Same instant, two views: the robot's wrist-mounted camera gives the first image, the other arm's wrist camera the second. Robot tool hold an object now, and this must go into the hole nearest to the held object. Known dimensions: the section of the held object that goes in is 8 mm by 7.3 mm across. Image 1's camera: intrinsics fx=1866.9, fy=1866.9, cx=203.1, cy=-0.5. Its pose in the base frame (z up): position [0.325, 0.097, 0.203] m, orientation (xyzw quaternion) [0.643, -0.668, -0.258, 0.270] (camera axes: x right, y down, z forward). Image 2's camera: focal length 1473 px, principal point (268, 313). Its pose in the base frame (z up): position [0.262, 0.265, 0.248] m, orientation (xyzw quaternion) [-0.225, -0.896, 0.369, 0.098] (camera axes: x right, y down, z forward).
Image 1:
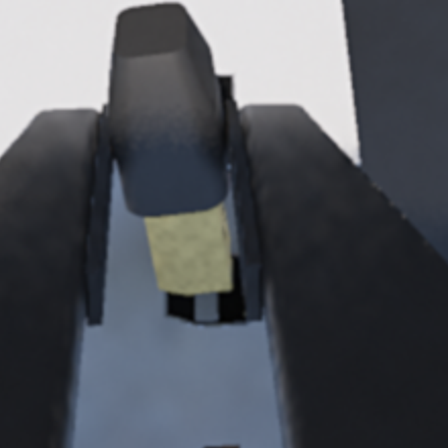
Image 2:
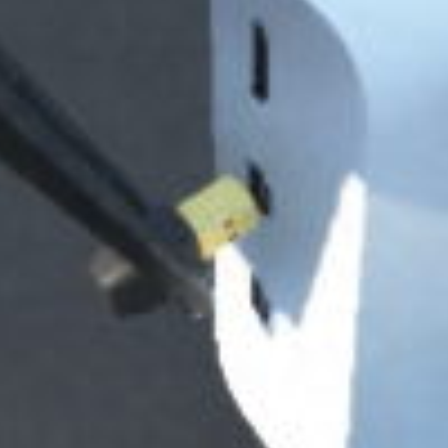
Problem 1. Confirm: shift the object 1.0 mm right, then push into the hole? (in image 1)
No. Swing the object's rear end 6° right and 12° to the near side, pivoting on its tip. Then make that move, and push it straight in.
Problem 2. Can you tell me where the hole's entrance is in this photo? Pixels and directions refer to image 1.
(205, 290)
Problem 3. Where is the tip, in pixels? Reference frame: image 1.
(195, 269)
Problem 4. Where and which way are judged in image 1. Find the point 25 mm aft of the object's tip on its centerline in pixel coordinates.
(157, 65)
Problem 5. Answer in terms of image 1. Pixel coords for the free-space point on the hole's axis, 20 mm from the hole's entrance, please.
(200, 160)
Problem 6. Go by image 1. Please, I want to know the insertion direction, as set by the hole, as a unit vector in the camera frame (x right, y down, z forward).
[0.03, 0.72, 0.69]
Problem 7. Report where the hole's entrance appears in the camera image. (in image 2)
(259, 190)
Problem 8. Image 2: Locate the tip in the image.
(246, 200)
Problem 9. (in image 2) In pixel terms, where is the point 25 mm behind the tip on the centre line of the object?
(122, 280)
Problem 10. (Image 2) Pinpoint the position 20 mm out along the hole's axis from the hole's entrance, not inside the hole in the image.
(152, 227)
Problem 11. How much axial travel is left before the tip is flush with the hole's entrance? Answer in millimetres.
3.0 mm
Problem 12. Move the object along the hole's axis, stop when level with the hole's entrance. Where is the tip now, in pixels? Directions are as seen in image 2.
(262, 195)
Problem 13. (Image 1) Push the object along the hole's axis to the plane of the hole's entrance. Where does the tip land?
(196, 287)
